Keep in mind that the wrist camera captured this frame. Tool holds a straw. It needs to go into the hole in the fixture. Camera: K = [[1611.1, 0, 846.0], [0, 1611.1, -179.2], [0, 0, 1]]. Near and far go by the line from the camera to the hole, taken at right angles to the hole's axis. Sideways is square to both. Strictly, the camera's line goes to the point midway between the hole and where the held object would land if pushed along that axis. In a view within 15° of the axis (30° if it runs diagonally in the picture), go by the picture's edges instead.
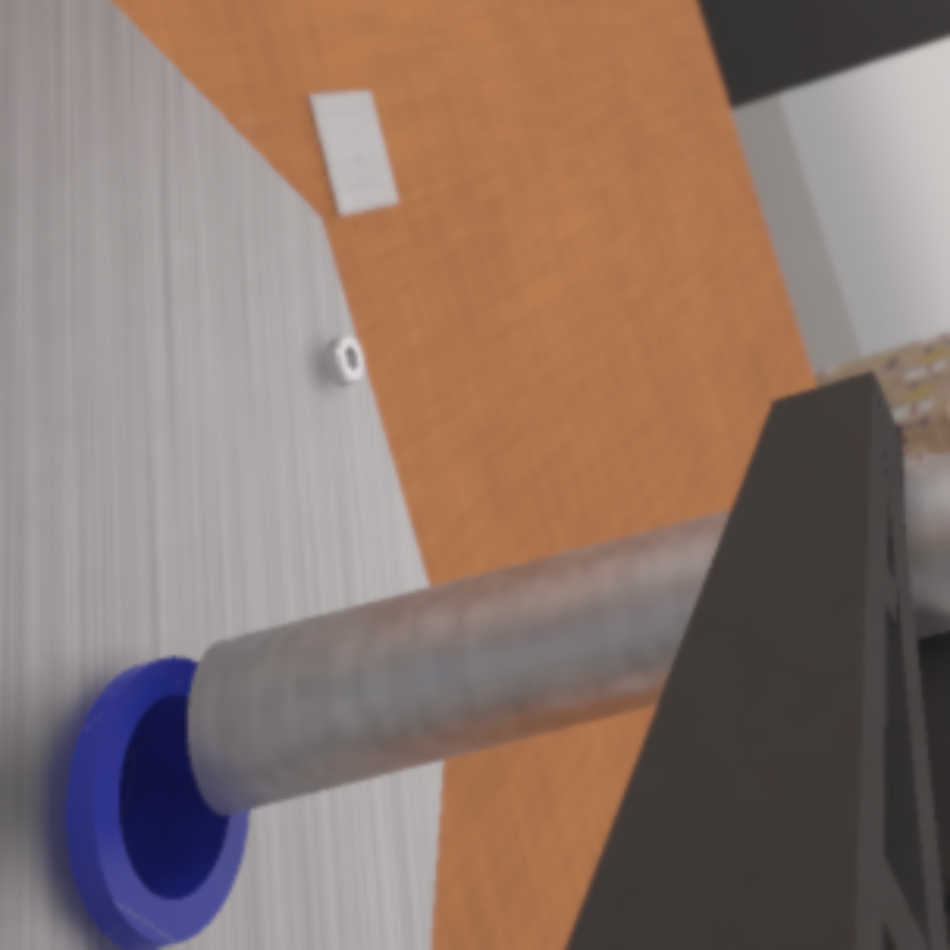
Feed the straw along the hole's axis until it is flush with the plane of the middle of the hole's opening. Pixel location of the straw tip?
(204, 731)
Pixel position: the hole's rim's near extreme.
(118, 812)
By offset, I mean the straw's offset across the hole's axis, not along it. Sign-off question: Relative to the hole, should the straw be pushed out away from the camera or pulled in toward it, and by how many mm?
In toward the camera, 3 mm
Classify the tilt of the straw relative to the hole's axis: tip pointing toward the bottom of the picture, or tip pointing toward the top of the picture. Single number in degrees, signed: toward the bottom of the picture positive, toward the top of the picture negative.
-1
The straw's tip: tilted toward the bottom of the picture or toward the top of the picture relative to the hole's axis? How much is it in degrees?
1° up
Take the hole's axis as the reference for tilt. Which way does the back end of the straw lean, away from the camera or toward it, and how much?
Away from the camera, 8 degrees.
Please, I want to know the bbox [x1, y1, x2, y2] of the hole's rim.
[118, 693, 231, 900]
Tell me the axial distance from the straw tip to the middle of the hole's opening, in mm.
2
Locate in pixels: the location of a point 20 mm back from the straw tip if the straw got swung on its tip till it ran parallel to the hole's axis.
(497, 647)
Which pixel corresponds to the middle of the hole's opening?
(177, 793)
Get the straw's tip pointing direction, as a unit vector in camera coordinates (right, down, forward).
[-0.97, 0.25, 0.01]
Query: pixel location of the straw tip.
(226, 725)
